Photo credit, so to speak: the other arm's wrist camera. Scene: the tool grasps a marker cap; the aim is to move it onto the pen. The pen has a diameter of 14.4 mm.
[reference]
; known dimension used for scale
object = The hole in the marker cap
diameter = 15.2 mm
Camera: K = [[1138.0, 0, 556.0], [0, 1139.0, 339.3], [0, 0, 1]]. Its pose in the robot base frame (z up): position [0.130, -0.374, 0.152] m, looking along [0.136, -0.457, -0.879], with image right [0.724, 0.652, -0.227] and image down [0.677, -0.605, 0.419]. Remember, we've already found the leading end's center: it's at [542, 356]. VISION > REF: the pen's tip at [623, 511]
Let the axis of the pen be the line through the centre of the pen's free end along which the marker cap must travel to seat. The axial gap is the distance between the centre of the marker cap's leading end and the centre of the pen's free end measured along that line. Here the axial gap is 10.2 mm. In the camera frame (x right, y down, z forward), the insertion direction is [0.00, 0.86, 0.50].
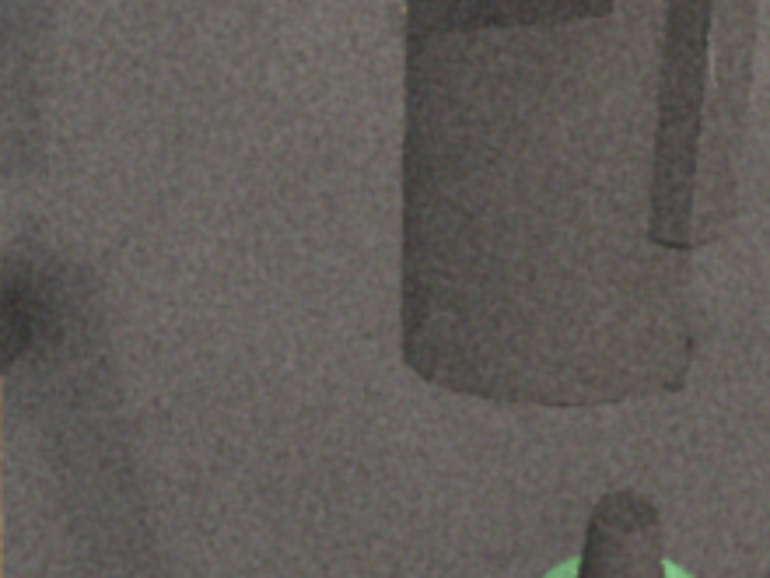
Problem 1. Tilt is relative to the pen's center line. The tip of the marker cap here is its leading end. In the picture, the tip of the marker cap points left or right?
left
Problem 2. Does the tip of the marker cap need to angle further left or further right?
Further right
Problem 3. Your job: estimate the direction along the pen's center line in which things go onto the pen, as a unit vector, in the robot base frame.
[0.66, -0.75, -0.08]
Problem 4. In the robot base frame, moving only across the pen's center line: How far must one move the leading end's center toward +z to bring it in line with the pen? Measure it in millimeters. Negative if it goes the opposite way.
2
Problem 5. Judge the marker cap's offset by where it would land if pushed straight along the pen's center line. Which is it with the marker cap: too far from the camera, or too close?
Too far from the camera, 3 mm.
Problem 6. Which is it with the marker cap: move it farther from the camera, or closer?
Move it closer to the camera, 3 mm.
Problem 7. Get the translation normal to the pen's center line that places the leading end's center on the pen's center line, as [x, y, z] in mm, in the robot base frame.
[4.5, 3.8, 1.7]
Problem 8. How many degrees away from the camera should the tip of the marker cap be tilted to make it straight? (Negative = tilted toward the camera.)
12°
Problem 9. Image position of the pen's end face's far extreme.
[622, 490]
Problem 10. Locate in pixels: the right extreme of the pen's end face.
[656, 511]
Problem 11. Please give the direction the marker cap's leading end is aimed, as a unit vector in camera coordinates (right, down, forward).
[-0.06, 0.95, 0.31]
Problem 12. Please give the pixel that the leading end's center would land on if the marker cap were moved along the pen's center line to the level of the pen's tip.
[543, 483]
